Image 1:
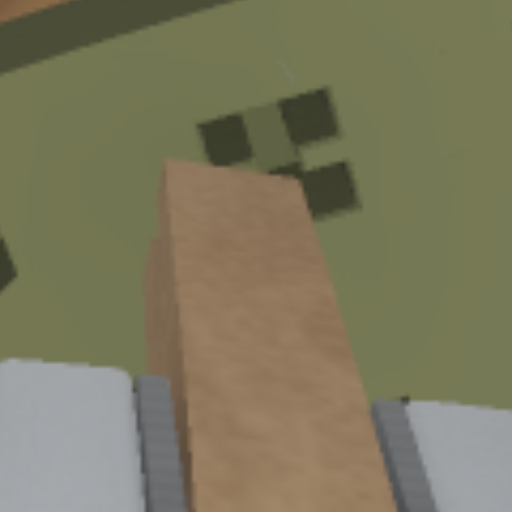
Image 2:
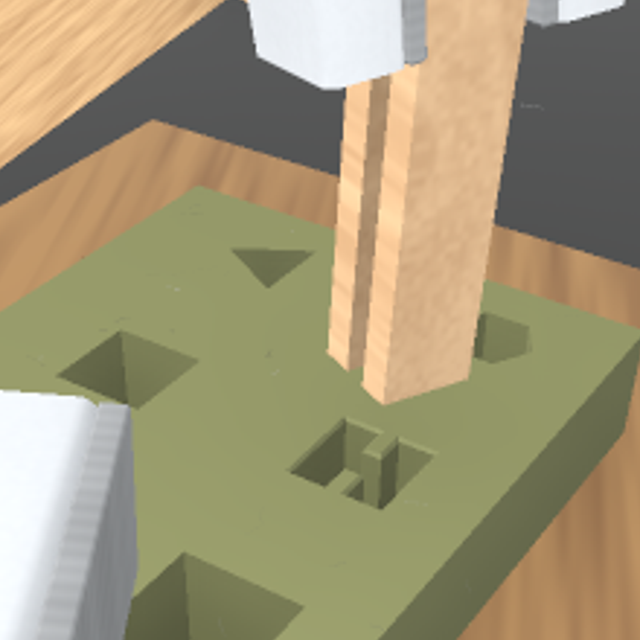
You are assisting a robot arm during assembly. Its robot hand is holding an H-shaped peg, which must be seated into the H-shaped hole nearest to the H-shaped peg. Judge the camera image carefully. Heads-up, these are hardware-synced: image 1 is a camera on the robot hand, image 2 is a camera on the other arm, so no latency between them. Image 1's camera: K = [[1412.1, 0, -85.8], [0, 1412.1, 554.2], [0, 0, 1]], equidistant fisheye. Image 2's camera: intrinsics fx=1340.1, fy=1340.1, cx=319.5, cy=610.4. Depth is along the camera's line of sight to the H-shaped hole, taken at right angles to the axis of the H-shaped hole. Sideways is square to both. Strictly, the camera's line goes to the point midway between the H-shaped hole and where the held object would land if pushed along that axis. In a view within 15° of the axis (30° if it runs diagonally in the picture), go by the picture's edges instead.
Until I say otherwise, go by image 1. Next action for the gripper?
Turn the H-shaped peg 26° counterclockwise, as seen from its rear end. Move the H-shaped peg 7.4 mm right. Then push it straight in.
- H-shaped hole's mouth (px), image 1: [279, 166]
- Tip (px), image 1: [220, 229]
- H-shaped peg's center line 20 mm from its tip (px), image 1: [236, 325]
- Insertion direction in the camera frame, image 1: [0.09, -0.62, 0.78]
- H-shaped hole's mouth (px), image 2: [363, 461]
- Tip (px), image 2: [397, 365]
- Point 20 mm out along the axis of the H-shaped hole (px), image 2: [369, 328]
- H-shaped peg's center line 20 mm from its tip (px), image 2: [413, 222]
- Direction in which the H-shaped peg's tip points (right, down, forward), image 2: [-0.06, 0.72, 0.70]
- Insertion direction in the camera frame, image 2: [-0.02, 0.72, 0.69]
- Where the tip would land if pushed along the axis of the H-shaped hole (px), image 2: [392, 433]
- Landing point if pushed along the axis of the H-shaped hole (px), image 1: [210, 185]

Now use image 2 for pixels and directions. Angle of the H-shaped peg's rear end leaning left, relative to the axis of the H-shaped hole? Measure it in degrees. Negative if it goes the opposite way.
-2

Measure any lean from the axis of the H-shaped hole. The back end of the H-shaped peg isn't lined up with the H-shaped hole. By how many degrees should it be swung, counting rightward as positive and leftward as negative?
-2°

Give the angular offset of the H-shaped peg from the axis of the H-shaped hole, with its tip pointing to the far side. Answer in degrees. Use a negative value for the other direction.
0
